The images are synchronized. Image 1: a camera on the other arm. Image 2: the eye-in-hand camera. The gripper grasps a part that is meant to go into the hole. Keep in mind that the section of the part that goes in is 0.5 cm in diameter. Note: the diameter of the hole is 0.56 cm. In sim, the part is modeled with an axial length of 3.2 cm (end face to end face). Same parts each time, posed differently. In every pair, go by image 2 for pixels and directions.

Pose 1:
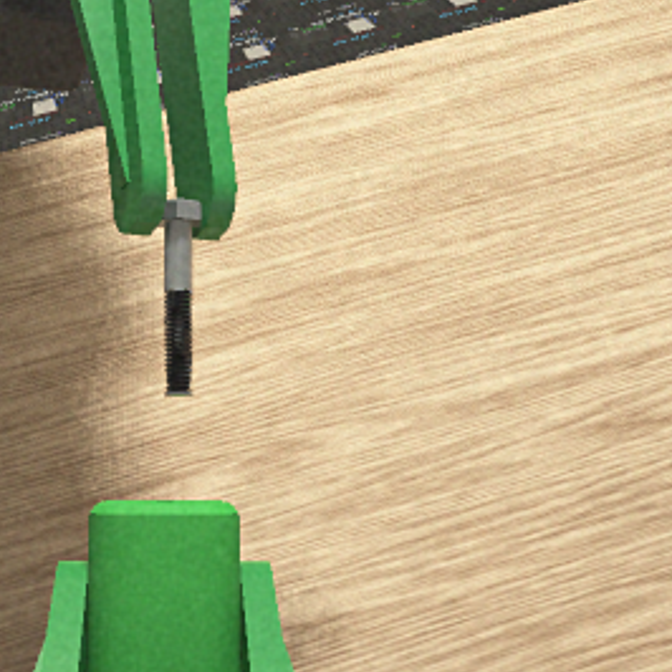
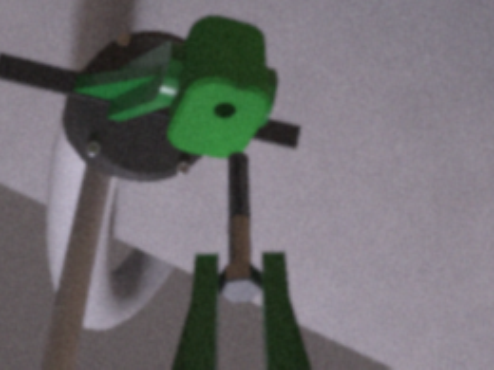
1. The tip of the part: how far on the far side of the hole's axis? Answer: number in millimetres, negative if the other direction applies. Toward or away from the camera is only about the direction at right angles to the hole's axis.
-1.3

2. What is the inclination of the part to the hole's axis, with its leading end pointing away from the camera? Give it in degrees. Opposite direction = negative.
0
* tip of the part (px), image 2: (237, 157)
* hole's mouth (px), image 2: (224, 110)
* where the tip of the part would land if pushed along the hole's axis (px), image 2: (236, 106)

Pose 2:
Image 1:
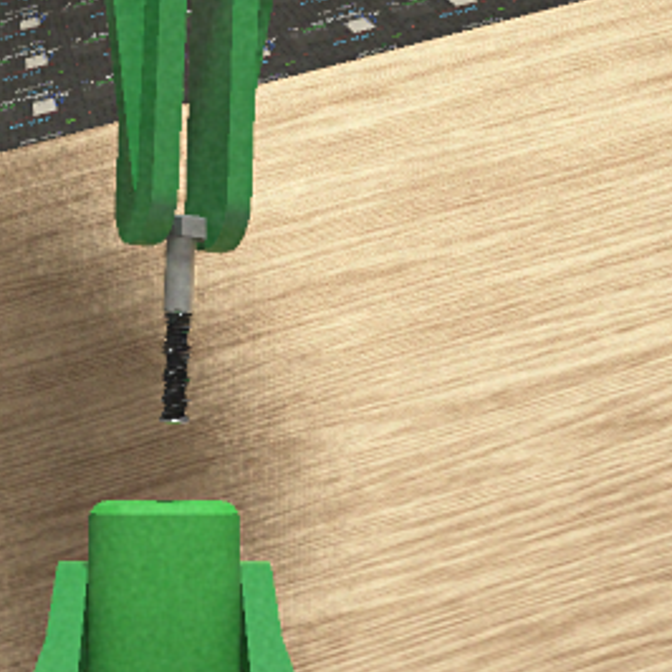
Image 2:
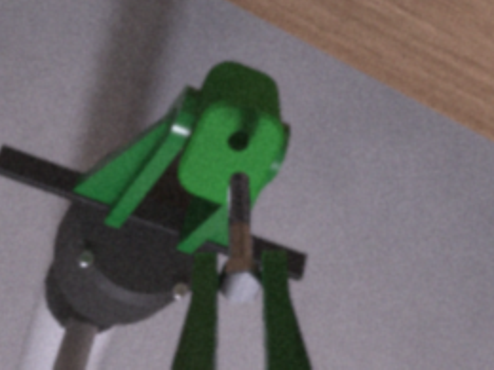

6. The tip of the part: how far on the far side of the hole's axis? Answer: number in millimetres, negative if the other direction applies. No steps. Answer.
3.2

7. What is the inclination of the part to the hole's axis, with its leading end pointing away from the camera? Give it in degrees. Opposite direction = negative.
-5
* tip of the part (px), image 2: (239, 179)
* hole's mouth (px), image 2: (238, 141)
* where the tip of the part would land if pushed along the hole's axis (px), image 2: (239, 153)

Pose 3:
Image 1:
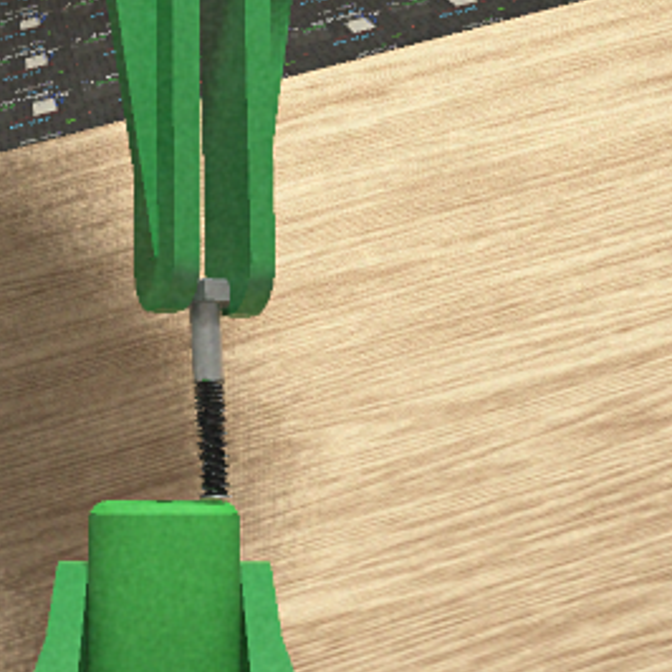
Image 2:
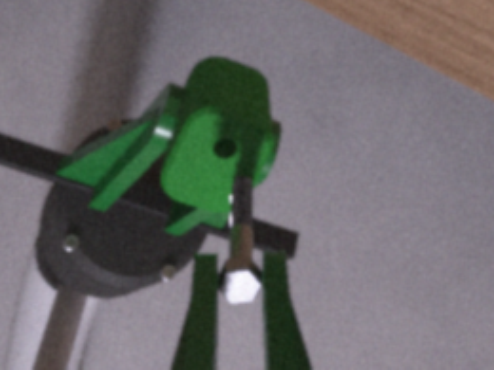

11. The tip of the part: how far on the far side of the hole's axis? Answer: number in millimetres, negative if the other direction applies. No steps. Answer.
9.4

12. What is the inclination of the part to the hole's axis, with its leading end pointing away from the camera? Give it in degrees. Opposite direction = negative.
3
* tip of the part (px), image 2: (242, 184)
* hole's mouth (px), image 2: (225, 148)
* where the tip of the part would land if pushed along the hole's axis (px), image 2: (242, 182)

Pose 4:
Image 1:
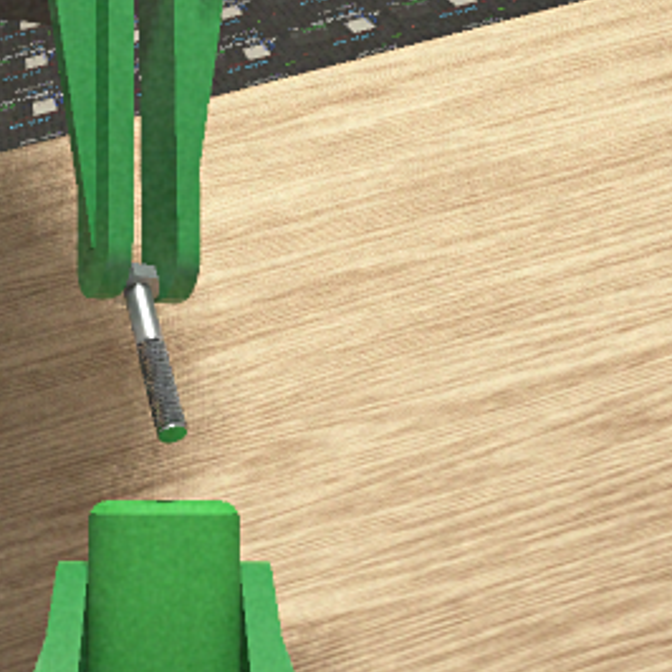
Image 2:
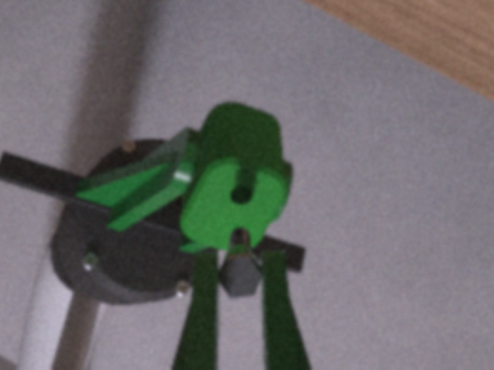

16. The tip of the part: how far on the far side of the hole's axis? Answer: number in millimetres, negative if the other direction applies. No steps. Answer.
3.7

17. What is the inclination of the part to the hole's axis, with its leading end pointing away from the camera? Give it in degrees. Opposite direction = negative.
32
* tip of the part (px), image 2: (240, 237)
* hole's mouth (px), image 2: (241, 195)
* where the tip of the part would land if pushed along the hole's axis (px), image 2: (239, 207)

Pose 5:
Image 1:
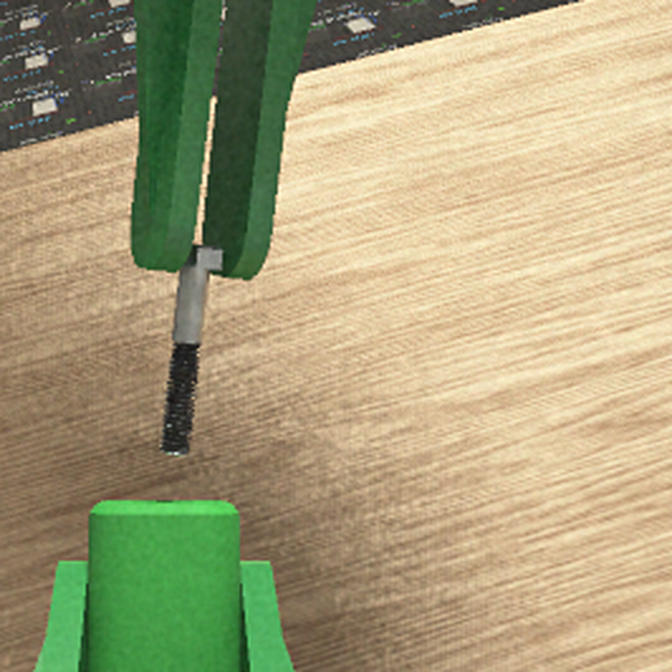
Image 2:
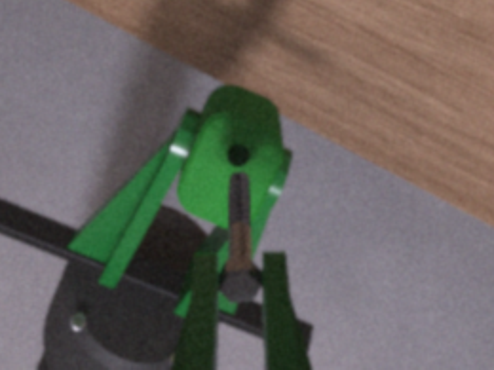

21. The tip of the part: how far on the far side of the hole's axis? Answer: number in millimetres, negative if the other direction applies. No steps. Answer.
2.9

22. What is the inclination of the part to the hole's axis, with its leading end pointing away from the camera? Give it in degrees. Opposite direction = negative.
-15
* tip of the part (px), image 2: (239, 179)
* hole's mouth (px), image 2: (238, 155)
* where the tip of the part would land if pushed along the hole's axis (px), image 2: (239, 167)

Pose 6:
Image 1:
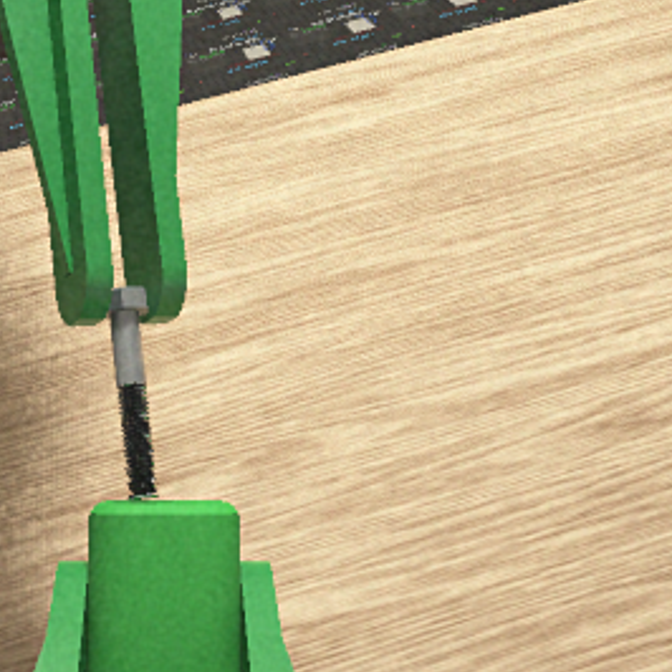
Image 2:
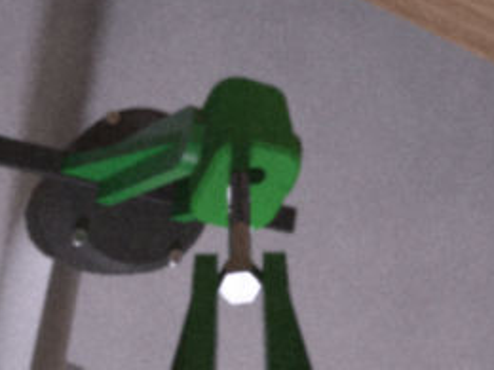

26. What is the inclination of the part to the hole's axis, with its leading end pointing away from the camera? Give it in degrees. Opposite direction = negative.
7
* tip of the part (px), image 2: (239, 179)
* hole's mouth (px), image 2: (254, 176)
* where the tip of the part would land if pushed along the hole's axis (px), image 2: (239, 178)
